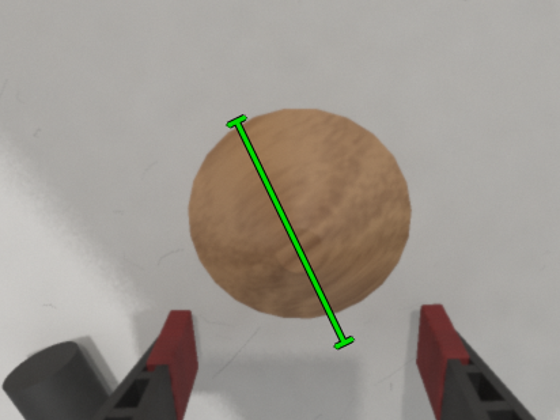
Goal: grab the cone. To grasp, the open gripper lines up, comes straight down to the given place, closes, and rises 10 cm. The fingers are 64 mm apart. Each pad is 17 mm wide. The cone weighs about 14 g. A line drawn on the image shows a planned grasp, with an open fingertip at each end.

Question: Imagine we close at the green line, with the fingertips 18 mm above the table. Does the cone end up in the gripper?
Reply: No.
